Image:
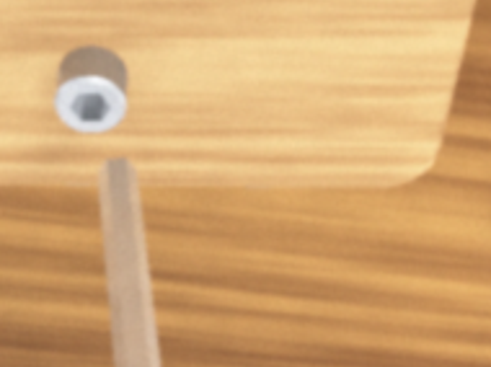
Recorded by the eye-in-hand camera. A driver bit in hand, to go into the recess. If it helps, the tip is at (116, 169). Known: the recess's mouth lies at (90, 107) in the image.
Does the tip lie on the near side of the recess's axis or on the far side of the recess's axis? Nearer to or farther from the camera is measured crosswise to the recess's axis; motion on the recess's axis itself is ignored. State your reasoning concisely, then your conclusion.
Tip at (116, 169), recess at (90, 107)
Gap along the axis ≈ 8.4 mm
Pushed straight in, it lands at (119, 120)
Its miss has a component of 10.2 px to the far side
Scale that way ≈ 6.54 px/mm
Offset = 10.2 / 6.54 = 1.6 mm
Answer: Far side
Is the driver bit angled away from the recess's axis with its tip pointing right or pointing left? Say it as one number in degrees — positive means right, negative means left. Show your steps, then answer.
Tip at (116, 169)
20 mm back along its center line: (131, 306)
If it were straight, that would be at (108, 304)
The difference has a component of 23.0 px right
At about 9.92 px/mm, that's 23.0 / 9.92 = 2.3 mm
Its rear end leans asin(2.3 / 20) = 7° that way, so its tip points left
Answer: -7
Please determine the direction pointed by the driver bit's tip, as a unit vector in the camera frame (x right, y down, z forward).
[-0.11, -0.75, 0.66]
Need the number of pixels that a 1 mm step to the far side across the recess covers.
6.6
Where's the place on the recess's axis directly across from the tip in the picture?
(85, 156)
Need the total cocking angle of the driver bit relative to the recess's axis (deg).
7°
